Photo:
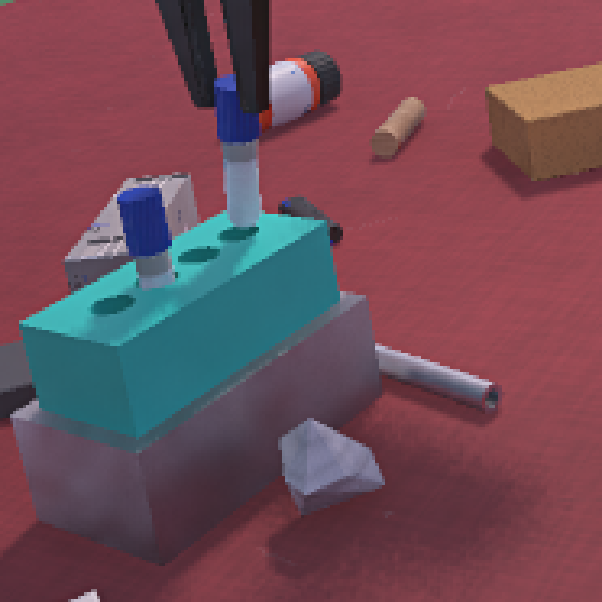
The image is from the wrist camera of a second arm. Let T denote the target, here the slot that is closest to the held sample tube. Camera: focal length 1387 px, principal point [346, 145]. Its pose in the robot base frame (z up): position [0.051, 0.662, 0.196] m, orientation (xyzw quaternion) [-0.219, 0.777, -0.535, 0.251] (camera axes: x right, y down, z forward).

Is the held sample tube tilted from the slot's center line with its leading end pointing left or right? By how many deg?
Left, 6.4°
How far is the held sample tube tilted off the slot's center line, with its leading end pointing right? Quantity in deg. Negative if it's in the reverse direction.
-6.4
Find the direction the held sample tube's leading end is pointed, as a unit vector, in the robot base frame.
[0.17, -0.01, -0.98]
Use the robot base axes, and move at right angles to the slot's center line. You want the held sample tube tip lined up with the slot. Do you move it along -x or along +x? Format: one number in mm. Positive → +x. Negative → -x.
+2.9
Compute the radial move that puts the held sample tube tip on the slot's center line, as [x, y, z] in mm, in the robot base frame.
[2.9, -0.2, 0.0]
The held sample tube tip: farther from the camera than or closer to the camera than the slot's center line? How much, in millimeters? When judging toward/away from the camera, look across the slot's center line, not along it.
Unclear from this view: somewhere between 8.0 mm closer and 2.0 mm farther. I'd look again from closer, or from another side.
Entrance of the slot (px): [238, 233]
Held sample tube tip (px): [244, 226]
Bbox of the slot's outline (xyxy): [217, 224, 259, 241]
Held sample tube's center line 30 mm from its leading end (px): [237, 114]
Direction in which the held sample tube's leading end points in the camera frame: [0.03, 0.91, 0.42]
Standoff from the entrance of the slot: 2.2 mm
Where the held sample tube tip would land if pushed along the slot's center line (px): [246, 234]
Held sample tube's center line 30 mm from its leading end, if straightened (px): [222, 111]
